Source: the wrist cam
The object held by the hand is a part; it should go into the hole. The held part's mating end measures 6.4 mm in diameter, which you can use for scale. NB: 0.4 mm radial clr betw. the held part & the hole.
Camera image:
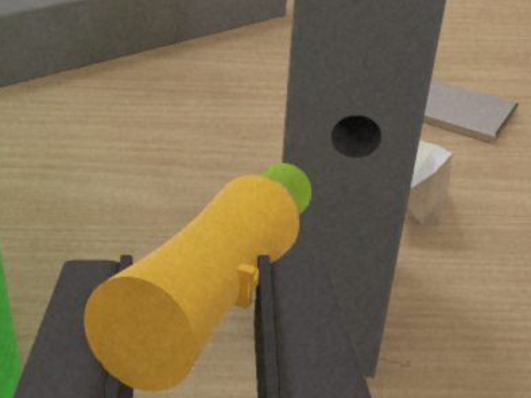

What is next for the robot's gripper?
Swing the part's tail end 14° right and 16° away from the camera, pivoting on its tip. Shift the part 8.8 mm right and 7.0 mm away from the camera. Then push it straight in.
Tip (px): x=285, y=188
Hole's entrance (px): x=356, y=136
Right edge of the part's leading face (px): x=312, y=192
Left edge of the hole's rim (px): x=330, y=135
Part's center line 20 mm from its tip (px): x=220, y=253
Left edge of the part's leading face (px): x=259, y=185
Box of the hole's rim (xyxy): [330, 115, 381, 157]
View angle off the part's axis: 25°
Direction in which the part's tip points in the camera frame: [0.39, -0.26, 0.88]
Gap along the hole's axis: 24.0 mm
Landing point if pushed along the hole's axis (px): x=296, y=92
